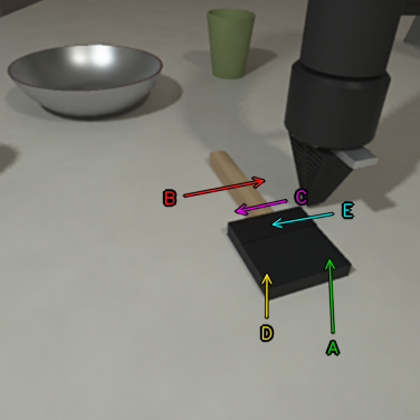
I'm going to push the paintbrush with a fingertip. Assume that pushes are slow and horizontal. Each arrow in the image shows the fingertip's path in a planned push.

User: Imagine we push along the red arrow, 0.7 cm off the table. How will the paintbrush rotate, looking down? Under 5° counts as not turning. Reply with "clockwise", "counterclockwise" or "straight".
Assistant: clockwise
